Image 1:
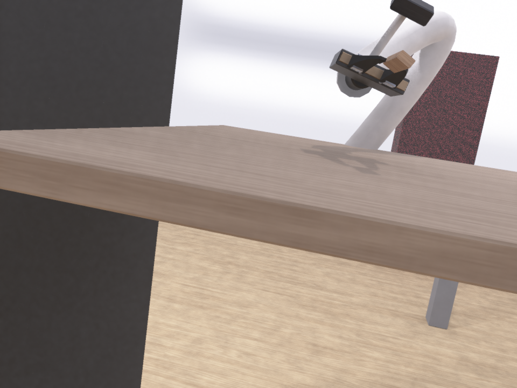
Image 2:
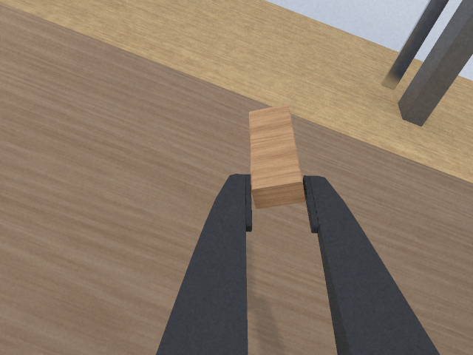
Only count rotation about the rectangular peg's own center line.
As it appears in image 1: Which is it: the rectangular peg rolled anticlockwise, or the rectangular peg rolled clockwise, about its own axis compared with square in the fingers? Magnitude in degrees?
14° clockwise
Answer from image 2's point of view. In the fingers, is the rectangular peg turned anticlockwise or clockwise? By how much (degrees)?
14° anticlockwise
